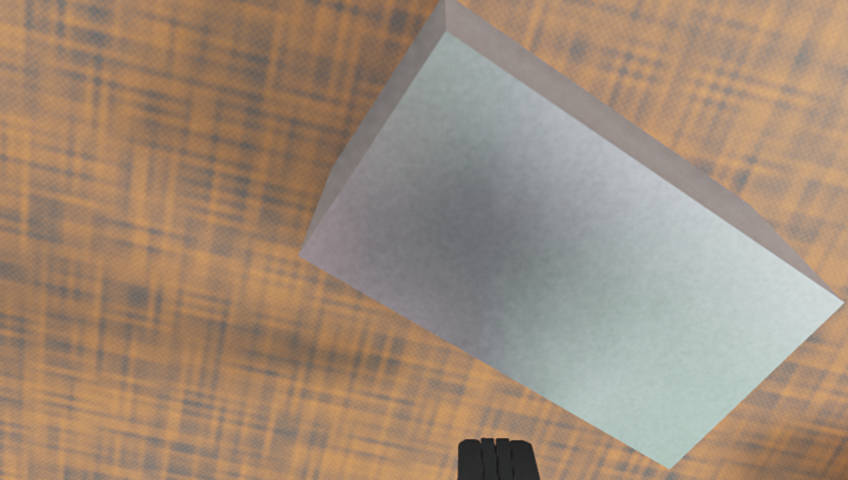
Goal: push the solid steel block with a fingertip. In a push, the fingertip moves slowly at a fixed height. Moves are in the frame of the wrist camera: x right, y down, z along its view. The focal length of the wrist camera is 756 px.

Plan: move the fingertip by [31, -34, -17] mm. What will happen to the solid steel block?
It slides, and turns counterclockwise by about 45° (seen from above).

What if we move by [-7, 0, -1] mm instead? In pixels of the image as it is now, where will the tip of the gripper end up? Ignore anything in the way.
[452, 454]

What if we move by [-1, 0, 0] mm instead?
[489, 453]
